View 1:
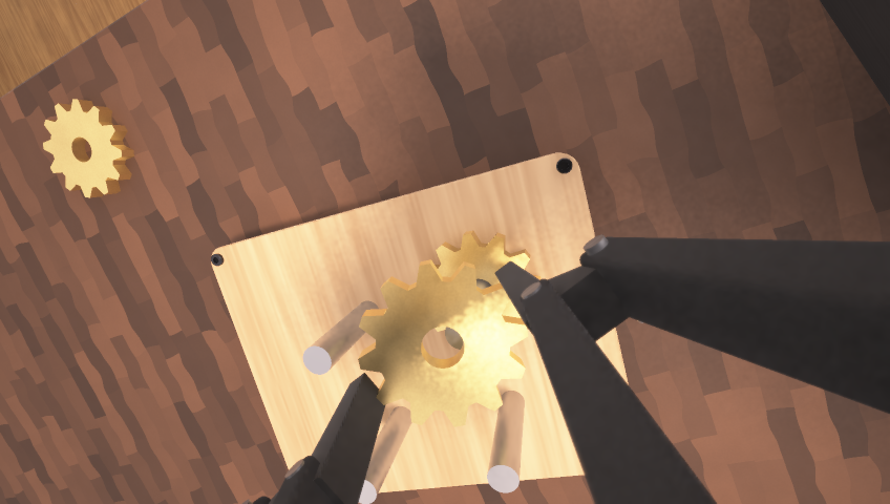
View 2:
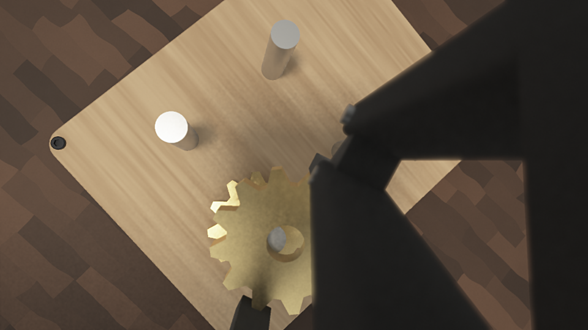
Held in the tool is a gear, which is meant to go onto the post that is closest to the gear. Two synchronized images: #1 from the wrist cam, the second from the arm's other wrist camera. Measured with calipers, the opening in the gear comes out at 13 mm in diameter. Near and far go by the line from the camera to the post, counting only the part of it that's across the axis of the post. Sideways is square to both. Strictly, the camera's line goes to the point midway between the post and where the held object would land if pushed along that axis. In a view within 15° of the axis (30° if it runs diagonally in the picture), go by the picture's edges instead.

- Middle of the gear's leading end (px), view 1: [442, 339]
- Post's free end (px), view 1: [461, 334]
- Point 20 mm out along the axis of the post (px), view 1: [449, 362]
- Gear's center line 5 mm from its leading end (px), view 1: [442, 344]
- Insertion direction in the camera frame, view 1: [0.21, -0.22, 0.95]
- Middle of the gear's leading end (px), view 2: [285, 237]
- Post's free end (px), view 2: [271, 239]
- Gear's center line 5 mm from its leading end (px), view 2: [285, 241]
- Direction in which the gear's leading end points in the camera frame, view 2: [0.00, -0.14, 0.99]
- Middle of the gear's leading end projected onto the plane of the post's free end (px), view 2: [283, 234]
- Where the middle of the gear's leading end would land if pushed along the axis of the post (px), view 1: [446, 331]
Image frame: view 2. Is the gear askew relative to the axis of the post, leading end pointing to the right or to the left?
Right
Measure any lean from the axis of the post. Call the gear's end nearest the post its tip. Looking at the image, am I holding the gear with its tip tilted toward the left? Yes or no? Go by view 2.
No
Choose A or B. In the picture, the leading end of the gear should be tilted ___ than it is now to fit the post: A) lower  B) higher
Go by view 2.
A
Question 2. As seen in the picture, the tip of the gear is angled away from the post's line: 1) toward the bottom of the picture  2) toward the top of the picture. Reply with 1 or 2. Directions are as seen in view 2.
2
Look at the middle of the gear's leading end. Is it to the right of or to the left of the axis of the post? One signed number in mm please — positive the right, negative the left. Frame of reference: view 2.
4.6
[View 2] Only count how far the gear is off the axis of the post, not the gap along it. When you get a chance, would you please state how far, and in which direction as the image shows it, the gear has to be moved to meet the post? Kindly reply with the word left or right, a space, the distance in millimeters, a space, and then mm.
left 4.6 mm
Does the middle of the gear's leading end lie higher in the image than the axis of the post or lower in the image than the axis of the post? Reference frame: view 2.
Higher
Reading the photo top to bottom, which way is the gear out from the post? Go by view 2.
Toward the top
